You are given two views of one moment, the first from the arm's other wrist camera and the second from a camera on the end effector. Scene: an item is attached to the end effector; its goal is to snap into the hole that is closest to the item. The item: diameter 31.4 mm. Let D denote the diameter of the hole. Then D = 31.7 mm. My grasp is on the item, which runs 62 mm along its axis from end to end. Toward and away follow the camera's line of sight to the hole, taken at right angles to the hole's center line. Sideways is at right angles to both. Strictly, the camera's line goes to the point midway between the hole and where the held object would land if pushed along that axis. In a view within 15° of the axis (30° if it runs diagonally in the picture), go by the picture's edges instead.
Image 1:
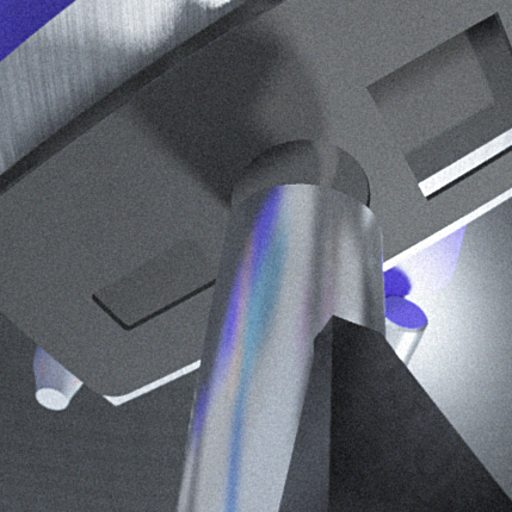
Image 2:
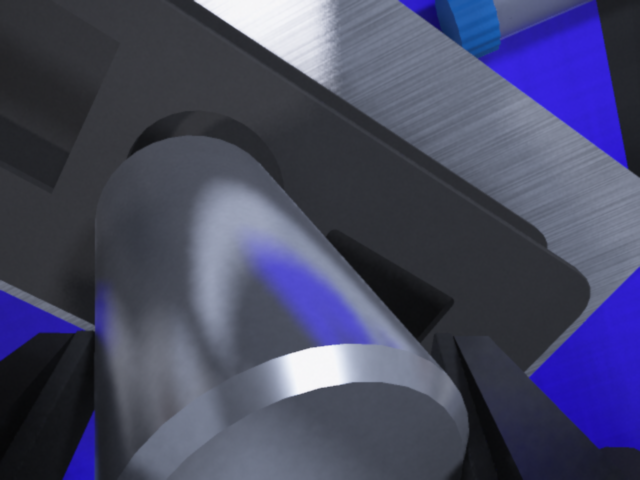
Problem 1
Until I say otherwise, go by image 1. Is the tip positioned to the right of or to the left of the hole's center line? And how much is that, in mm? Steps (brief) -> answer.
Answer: Tip at (304, 231), hole at (301, 204)
Gap along the axis ≈ 12.1 mm
Pushed straight in, it lands at (297, 202)
Its miss has a component of 4.3 px to the left
Scale that way ≈ 4.47 px/mm
Offset = 4.3 / 4.47 = 1.0 mm
Final answer: left, 1.0 mm
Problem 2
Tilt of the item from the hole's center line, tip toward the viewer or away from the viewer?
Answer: toward
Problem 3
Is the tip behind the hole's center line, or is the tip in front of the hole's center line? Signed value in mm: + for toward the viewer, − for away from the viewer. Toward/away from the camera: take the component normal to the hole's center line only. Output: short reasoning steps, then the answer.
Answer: Image 1: tip at (304, 231), hole at (301, 204)
Image 2: tip at (191, 220), hole at (204, 191)
Let g be the gap along the axis, d the offset away from image 1's camera, and s the offset to the right in image 1
s ≈ -1.0 mm
In image 1 it looks 5.6 mm out along the axis: 0.51 g + 0.86 d + 0.01 s = 5.6
In image 2 it looks 5.5 mm out along the axis: 0.38 g - 0.88 d - 0.27 s = 5.5
Solving: g = 12.2 mm, d = -0.7 mm
Final answer: 0.7
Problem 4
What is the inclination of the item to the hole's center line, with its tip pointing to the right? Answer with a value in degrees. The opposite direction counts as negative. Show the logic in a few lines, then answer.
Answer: Tip at (304, 231)
30 mm back along its center line: (293, 365)
If it were straight, that would be at (331, 333)
The difference has a component of 46.4 px to the left
At about 6.09 px/mm, that's 46.4 / 6.09 = 7.6 mm
Its rear end leans asin(7.6 / 30) = 15° that way, so its tip points to the right
Final answer: 15
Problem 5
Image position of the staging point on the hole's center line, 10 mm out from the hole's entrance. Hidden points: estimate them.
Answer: (308, 228)
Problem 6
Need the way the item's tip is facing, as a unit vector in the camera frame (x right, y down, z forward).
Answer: [0.05, -0.69, 0.73]
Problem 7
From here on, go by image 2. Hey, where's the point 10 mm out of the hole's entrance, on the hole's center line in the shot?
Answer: (193, 209)
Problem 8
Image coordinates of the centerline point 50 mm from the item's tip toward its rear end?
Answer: (270, 419)
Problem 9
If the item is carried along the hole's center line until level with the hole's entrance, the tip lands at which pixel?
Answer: (204, 197)
